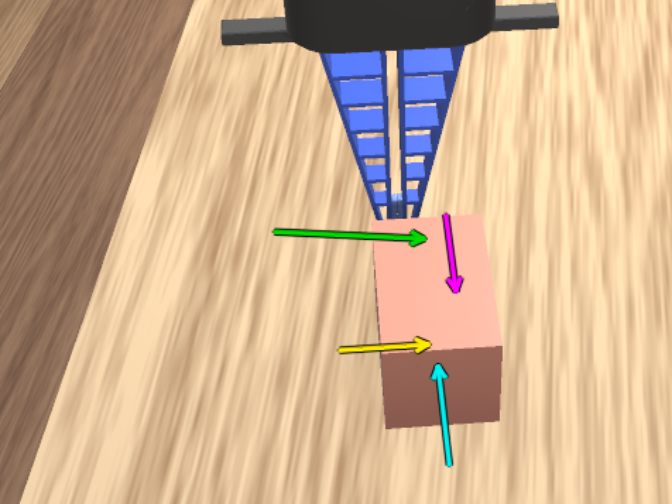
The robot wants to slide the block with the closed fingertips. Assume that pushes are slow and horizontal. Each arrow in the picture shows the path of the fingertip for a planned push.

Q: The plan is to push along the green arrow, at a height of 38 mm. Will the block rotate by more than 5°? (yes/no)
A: yes

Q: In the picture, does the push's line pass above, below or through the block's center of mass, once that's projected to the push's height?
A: Above it

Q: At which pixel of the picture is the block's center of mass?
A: (434, 319)

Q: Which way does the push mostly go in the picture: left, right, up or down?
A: right
